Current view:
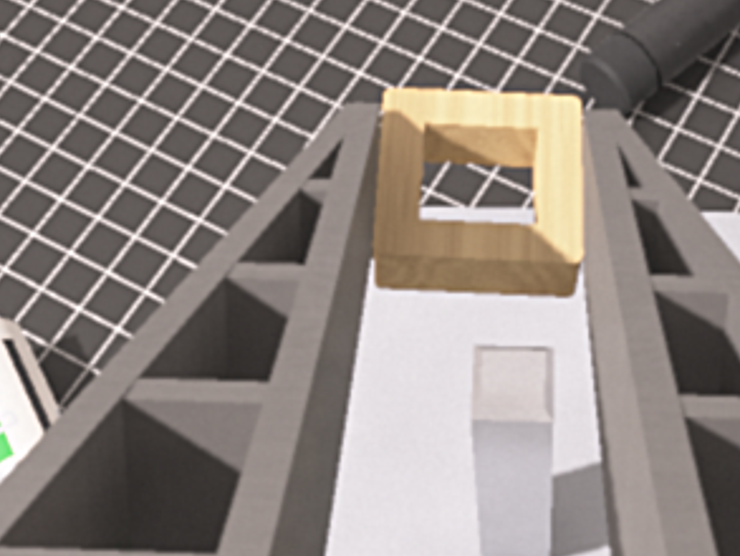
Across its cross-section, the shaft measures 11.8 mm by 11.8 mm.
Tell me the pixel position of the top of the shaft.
[513, 378]
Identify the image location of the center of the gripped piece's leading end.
[477, 210]
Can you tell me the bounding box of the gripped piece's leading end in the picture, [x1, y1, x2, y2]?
[372, 127, 576, 299]
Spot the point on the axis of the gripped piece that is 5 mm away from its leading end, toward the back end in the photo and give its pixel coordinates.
[479, 187]
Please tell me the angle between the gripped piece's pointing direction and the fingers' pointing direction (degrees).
57
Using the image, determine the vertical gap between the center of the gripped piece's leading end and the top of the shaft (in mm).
43.7
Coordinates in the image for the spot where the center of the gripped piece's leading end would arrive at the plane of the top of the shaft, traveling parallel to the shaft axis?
[485, 371]
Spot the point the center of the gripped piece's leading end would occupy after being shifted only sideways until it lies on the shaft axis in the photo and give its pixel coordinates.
[509, 218]
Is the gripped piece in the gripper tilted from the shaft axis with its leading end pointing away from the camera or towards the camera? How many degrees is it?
2 degrees towards
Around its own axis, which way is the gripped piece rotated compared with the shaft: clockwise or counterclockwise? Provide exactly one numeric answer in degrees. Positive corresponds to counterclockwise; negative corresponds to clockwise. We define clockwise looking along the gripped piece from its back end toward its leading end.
1
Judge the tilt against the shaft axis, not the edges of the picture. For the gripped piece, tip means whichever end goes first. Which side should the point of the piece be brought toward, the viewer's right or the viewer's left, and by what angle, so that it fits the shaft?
The viewer's right, 4°
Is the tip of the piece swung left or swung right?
It's swung left.
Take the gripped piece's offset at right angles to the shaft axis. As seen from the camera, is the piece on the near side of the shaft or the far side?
far
